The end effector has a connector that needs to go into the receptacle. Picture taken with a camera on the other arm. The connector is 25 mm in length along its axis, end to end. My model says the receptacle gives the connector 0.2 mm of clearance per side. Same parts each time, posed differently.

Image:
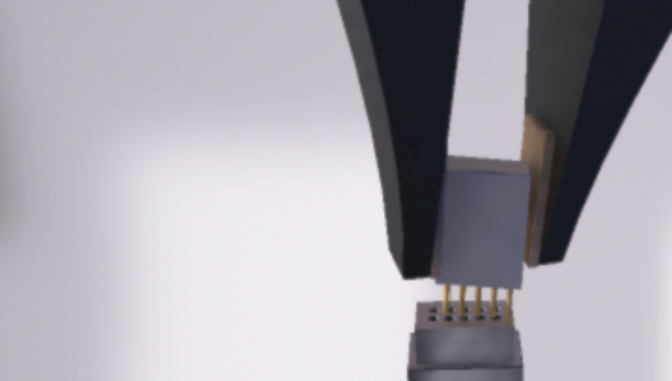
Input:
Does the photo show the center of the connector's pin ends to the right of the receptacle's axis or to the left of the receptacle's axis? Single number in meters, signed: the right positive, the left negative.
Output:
0.0021

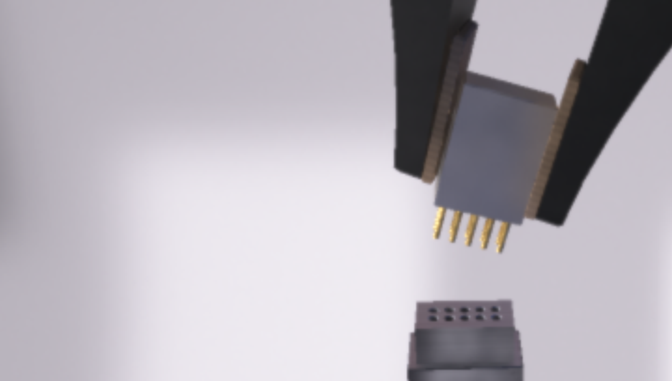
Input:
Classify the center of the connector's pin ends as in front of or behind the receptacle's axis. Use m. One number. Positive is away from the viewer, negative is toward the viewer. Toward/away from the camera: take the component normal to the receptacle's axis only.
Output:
0.0014
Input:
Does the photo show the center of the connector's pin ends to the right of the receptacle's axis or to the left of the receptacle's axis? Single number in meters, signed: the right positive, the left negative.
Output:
0.0007

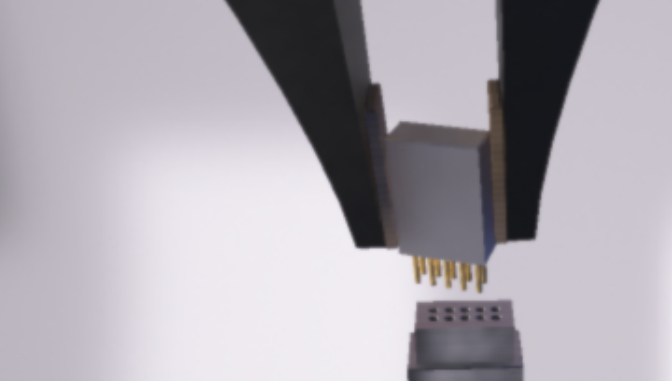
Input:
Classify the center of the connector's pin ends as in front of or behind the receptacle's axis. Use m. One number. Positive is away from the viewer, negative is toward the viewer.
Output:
-0.0015
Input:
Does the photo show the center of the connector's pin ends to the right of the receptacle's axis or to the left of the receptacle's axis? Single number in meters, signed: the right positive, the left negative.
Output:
-0.0020

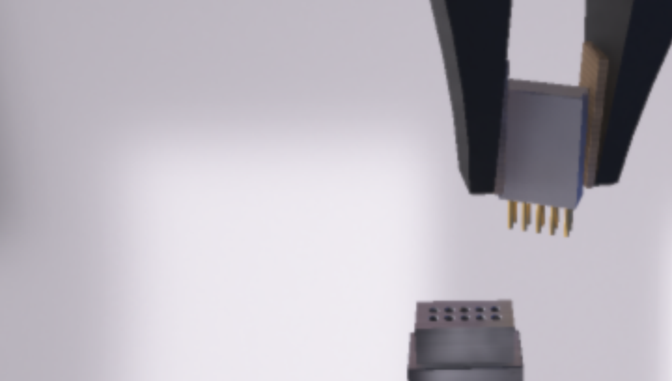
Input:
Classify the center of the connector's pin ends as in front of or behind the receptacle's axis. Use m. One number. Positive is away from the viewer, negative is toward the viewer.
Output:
0.0166
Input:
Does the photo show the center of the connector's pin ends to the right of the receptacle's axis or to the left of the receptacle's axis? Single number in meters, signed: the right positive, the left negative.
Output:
0.0127

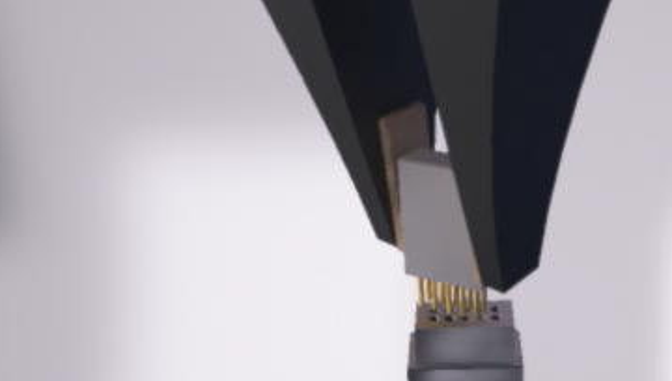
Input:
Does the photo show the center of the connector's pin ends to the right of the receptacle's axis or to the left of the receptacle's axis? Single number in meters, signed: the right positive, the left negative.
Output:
-0.0019

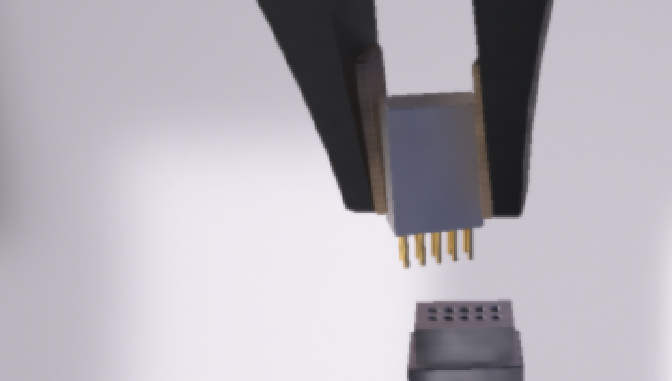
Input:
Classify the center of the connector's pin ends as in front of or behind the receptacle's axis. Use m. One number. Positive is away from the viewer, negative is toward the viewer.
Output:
-0.0002
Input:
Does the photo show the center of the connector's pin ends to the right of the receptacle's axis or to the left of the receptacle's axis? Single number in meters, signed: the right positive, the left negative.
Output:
-0.0042

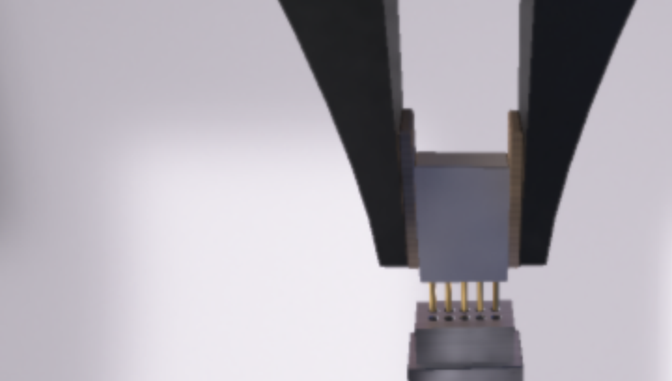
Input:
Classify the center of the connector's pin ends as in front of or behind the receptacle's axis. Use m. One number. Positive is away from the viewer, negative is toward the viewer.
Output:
0.0000
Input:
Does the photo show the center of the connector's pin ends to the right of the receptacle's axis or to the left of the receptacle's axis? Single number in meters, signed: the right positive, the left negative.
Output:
0.0000

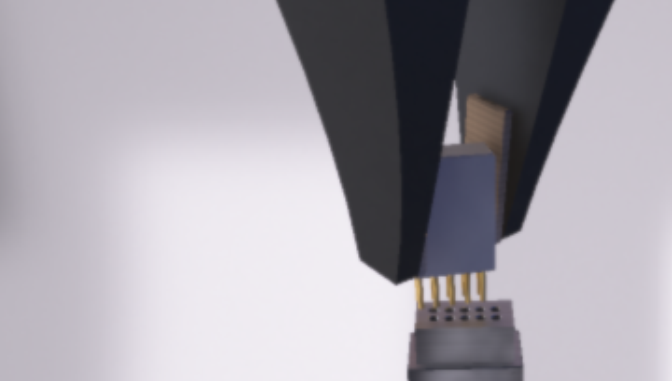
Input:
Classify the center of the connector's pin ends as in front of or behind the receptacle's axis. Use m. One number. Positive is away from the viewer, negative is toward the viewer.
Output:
0.0009
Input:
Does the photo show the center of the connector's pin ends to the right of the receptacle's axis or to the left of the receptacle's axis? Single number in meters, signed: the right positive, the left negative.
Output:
-0.0022
